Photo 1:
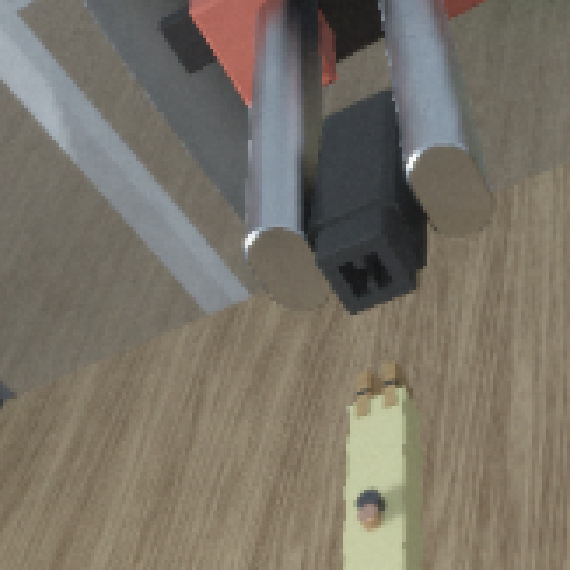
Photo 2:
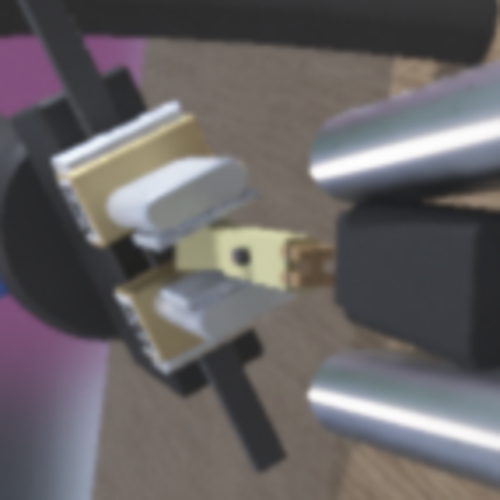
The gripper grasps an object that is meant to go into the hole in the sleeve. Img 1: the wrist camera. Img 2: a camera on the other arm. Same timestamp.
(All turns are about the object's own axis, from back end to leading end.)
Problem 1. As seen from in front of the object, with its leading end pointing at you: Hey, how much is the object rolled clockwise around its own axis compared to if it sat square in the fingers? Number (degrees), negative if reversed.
25.8
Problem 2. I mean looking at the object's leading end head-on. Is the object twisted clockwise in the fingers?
yes
